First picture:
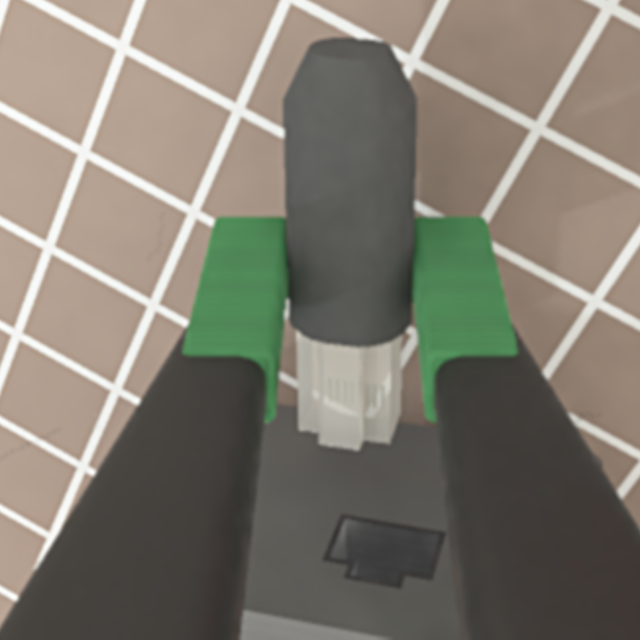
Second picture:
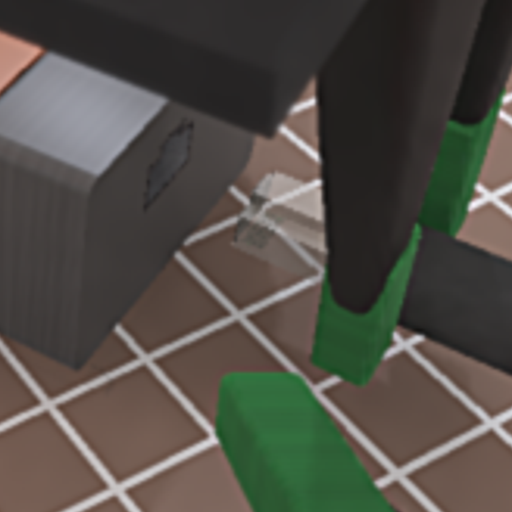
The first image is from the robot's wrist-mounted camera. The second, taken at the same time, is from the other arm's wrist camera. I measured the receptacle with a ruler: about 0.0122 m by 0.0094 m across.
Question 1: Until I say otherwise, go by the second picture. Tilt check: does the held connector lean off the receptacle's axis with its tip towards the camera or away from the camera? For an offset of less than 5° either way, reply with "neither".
neither
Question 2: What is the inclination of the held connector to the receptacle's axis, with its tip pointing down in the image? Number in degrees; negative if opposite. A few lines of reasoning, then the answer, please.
Tip at (253, 208)
30 mm back along its center line: (448, 291)
If it were straight, that would be at (450, 288)
The difference has a component of 3.6 px down in the image
At about 7.18 px/mm, that's 3.6 / 7.18 = 0.5 mm
Its tail end leans asin(0.5 / 30) = 1° that way, so its tip points up in the image
=> -1
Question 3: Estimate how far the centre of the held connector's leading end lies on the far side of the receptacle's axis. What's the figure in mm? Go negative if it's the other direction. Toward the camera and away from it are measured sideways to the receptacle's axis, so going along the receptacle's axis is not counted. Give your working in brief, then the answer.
The second picture: tip at (253, 208), receptacle at (169, 164)
The first picture: tip at (350, 422), receptacle at (385, 546)
Let g be the gap along the axis, d the offset away from the second picture's camera, and s the offset downward in the second picture
s ≈ 1.3 mm
In the second picture it looks 14.2 mm out along the axis: 0.95 g + 0.3 d = 14.2
In the first picture it looks -4.3 mm across the axis (right is positive): -0.54 d + 0.84 s = -4.3
Solving: g = 11.8 mm, d = 10.0 mm
=> 10.0
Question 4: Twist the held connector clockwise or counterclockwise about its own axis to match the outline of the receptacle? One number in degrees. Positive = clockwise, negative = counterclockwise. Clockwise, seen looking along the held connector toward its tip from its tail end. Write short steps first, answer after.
Across its tip, its midline runs from (235, 231) to (271, 186)
Matched to the receptacle, that would run from (235, 230) to (270, 187)
So it's rolled about 1° counterclockwise
=> 1
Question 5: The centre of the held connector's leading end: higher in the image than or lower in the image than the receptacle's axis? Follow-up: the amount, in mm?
Lower, 1.3 mm
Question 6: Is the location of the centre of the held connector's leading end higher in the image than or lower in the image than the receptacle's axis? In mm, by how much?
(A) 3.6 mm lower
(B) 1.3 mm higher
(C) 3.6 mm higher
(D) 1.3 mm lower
D
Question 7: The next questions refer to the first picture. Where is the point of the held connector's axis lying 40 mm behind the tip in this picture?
(350, 129)
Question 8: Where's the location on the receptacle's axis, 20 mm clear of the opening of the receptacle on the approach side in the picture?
(384, 411)
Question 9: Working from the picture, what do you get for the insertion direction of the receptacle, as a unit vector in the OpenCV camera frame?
[0.02, 0.92, 0.39]
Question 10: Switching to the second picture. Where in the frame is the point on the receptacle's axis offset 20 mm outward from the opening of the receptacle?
(295, 215)
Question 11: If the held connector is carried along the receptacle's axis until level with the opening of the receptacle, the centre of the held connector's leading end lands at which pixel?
(183, 180)
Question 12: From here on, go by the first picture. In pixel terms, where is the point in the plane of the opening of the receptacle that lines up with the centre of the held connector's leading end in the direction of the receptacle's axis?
(351, 496)
